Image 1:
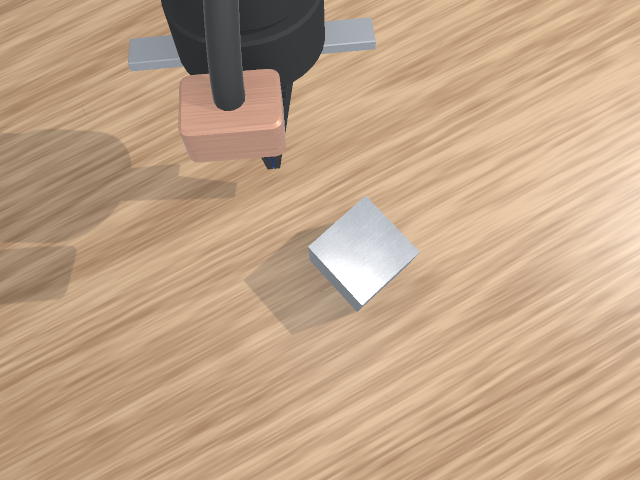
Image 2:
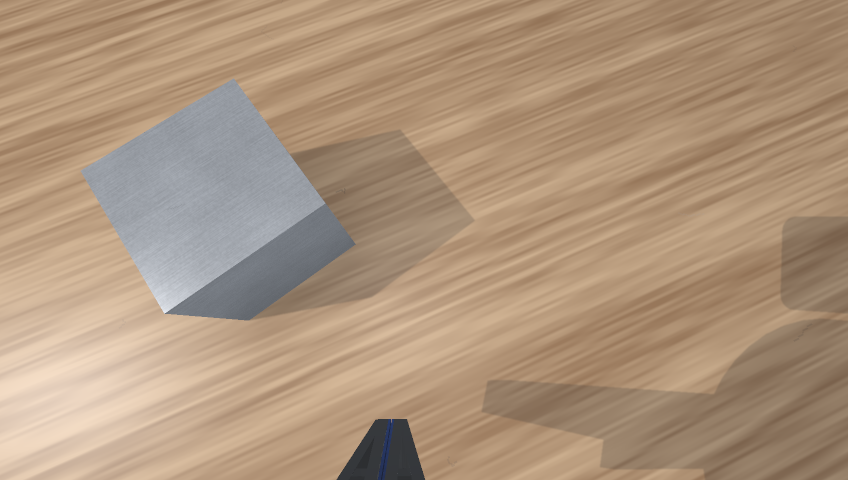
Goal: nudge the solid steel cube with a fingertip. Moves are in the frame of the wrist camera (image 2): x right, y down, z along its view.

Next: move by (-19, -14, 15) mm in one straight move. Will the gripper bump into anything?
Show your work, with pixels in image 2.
Path of the gripper's tip: (391, 438) to (336, 367)
Height above the table: 37 mm to 25 mm
Nothing is in the way.
Answer: No.
